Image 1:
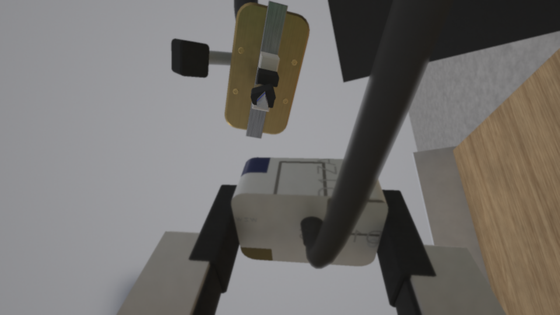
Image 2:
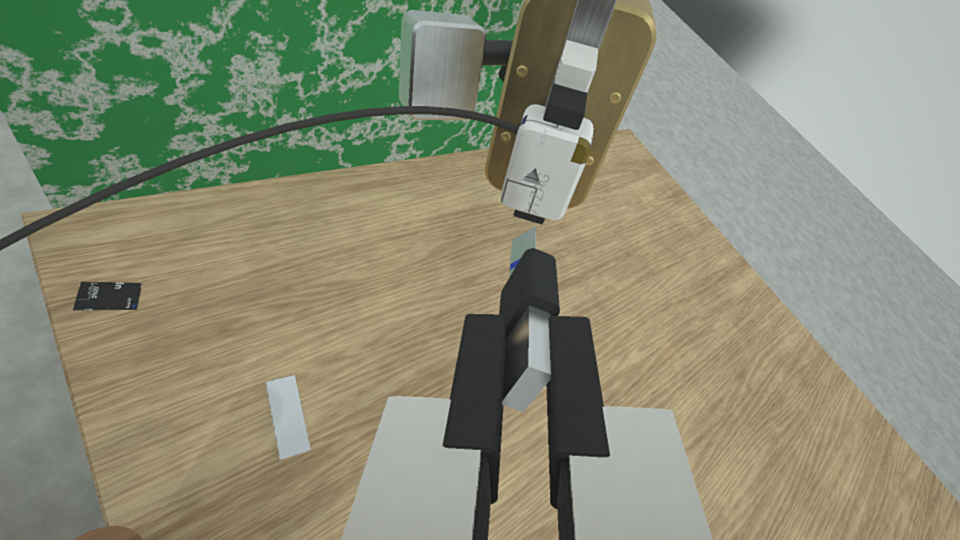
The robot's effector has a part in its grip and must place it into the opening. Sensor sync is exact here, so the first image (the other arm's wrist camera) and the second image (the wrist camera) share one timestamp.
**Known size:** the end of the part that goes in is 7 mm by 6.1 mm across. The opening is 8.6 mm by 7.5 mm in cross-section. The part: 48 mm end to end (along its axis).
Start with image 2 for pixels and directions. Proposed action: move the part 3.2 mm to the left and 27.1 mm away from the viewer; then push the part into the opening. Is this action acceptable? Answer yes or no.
No. Tilt the part's back end 6.1 degrees to the left and 10.2 degrees away from the viewer, pivoting on its tip. Twist it 10.8 degrees anticlockwise, as seen from its back end. Then make that move, and guide it straight in.
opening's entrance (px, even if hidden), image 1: (312, 181)
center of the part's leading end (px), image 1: (263, 105)
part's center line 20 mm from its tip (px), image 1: (263, 96)
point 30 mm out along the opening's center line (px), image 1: (311, 137)
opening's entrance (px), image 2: (532, 178)
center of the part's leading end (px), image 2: (528, 238)
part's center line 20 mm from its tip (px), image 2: (527, 286)
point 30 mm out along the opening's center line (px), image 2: (520, 223)
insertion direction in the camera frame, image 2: [0.23, -0.68, 0.69]
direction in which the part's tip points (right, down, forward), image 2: [0.10, -0.58, 0.81]
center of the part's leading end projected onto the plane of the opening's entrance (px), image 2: (556, 117)
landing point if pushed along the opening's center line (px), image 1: (233, 183)
